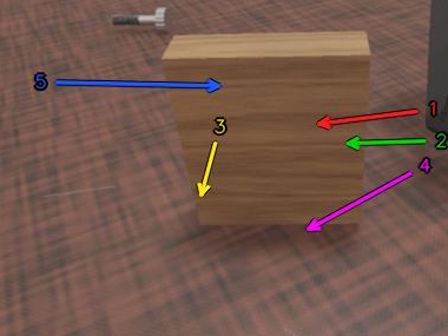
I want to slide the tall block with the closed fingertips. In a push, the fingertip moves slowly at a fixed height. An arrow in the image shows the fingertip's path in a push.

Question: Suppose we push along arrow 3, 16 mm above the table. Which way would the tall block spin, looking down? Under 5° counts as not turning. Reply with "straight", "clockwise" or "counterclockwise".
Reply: counterclockwise
